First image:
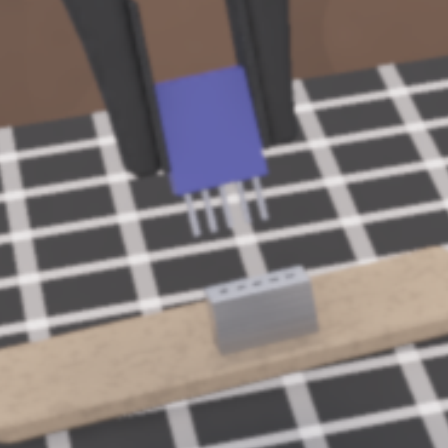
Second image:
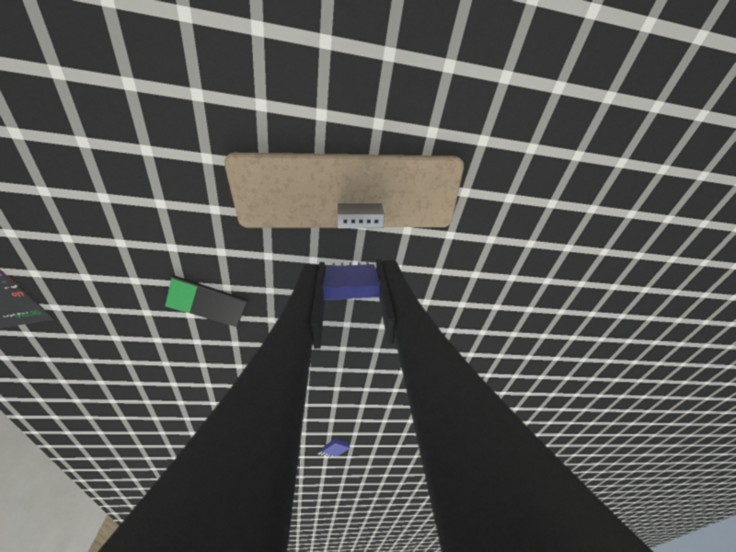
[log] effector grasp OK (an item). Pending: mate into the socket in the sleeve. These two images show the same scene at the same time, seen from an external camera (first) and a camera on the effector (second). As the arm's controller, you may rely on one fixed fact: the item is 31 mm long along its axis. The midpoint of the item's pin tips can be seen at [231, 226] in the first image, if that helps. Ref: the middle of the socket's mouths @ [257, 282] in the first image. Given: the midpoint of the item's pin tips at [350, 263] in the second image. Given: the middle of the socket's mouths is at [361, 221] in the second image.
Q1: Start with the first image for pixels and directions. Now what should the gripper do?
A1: Tilt the item's rear end 3.4° to the right and 15.6° toward the viewer, pivoting on its leading end. Turn it 2.2° clockwise, as seen from its rear end. Shift the item 3.2 mm to the right and 10.9 mm away from the viewer. Then push it straight in.
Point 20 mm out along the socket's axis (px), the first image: [242, 195]
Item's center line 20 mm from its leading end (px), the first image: [207, 130]
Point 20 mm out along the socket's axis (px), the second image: [363, 244]
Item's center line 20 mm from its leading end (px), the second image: [351, 280]
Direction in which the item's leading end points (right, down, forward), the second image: [-0.07, -0.34, 0.94]
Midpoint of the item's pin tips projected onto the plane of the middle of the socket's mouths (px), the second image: [349, 241]
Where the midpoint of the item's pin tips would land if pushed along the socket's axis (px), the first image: [245, 307]
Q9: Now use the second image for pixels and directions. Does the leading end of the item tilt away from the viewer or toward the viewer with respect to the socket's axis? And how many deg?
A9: 15.9° away
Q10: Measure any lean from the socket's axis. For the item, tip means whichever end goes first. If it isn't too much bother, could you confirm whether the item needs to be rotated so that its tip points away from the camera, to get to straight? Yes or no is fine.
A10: No
